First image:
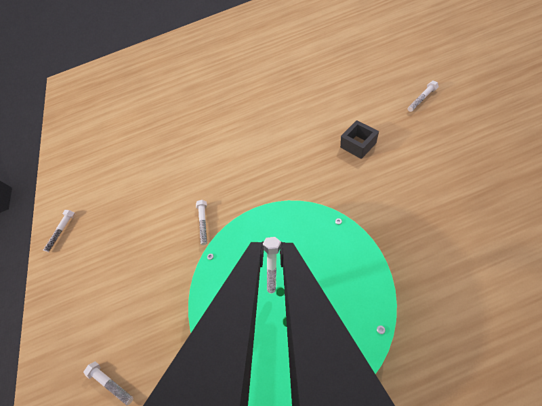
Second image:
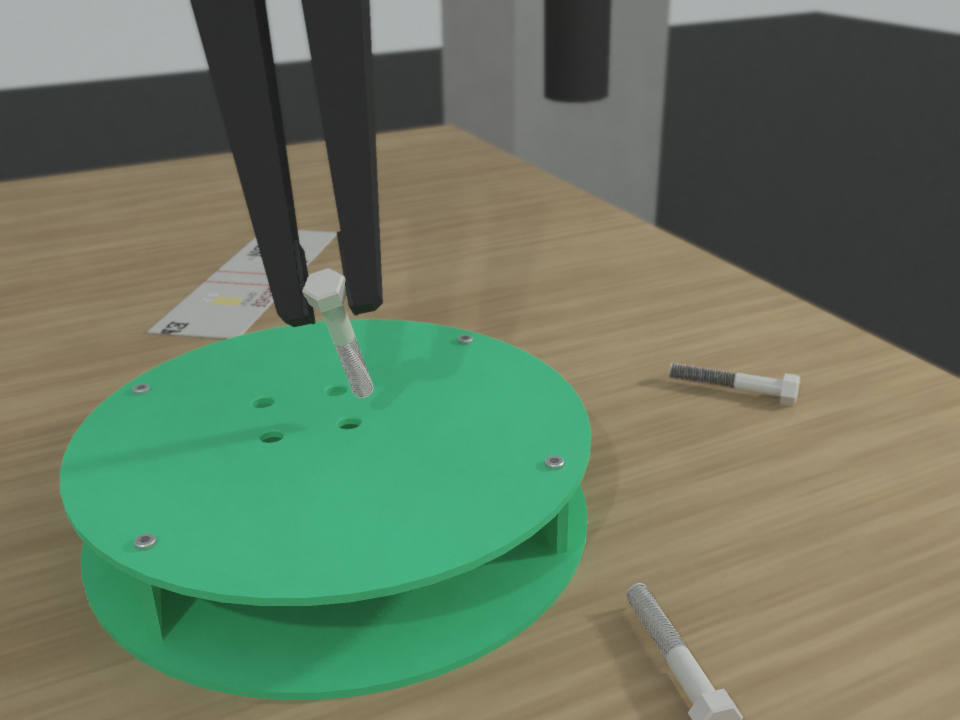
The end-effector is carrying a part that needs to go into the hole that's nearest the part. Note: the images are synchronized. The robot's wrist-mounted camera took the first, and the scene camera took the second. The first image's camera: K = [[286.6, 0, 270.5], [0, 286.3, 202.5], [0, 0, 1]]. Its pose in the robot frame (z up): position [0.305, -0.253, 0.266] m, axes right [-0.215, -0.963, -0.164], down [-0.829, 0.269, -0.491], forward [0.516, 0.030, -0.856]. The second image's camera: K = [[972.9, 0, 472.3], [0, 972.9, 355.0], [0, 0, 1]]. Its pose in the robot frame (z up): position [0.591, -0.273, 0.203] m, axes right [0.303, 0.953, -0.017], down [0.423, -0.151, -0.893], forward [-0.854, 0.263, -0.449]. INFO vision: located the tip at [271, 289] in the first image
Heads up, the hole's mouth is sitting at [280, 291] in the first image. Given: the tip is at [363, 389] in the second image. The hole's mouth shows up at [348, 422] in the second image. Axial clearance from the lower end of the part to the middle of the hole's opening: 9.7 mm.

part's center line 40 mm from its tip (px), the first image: [271, 247]
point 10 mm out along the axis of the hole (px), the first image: [278, 288]
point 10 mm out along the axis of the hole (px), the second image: [346, 391]
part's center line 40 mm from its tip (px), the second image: [327, 293]
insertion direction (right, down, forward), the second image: [0.02, 0.89, 0.45]
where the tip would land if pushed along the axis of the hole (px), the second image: [365, 420]
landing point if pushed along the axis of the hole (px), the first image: [273, 293]

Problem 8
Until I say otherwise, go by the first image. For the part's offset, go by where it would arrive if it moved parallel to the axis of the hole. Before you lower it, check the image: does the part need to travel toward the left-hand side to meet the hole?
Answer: No

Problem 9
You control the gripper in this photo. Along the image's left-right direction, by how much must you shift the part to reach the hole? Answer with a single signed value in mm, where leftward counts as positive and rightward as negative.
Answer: -4.7 mm

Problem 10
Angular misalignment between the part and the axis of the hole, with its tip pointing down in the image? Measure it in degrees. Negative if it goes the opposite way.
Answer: +24

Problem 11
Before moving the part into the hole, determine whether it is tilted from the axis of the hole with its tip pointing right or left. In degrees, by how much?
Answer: left, 9°
